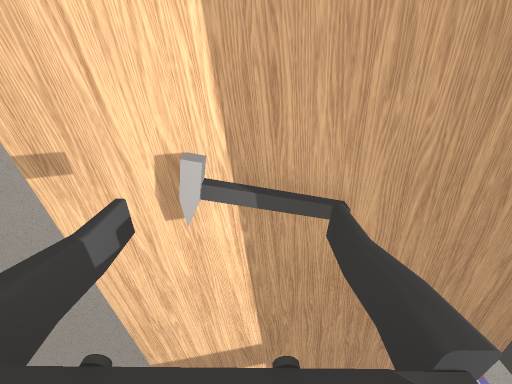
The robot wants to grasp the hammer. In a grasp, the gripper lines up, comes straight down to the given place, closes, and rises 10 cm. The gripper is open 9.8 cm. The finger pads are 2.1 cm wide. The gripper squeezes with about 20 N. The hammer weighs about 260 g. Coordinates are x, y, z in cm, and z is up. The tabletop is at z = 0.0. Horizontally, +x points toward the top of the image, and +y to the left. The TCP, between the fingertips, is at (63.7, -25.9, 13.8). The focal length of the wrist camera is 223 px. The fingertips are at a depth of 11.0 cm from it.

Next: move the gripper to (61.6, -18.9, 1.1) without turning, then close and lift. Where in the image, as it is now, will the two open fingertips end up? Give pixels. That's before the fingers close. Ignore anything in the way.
(128, 162) and (223, 165)

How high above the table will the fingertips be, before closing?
1.1 cm

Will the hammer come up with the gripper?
Yes.
